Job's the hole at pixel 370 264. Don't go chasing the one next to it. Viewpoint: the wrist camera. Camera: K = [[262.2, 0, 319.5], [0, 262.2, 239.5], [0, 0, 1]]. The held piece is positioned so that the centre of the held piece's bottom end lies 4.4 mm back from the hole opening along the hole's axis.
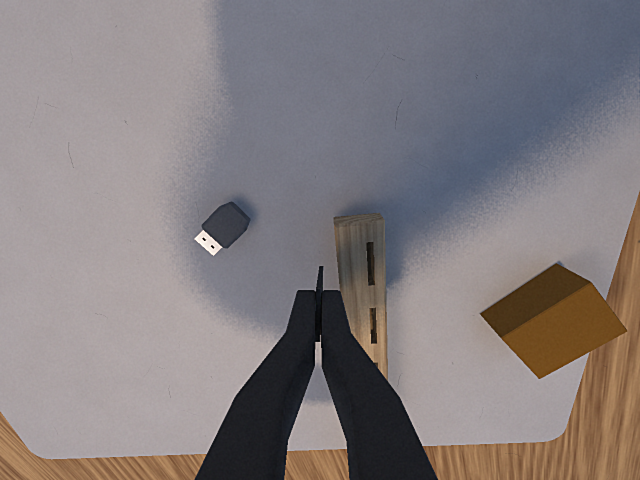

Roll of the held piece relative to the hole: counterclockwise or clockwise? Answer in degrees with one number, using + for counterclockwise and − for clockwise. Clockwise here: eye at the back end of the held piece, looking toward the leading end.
-7

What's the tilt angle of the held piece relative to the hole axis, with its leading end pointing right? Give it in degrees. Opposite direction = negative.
-1

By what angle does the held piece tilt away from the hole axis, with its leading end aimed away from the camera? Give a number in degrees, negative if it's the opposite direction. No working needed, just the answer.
9

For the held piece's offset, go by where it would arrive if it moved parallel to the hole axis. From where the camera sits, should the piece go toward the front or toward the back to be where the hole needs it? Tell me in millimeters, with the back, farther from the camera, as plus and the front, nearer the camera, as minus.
-8.2 mm
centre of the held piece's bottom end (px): (320, 287)
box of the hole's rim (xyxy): [366, 241, 374, 285]
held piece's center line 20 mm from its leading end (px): (319, 303)
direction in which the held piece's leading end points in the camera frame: [0.04, -0.19, 0.98]
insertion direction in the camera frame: [0.03, -0.35, 0.94]
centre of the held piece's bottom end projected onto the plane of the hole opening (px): (321, 283)
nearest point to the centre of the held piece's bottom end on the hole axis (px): (372, 268)
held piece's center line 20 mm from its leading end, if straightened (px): (319, 310)
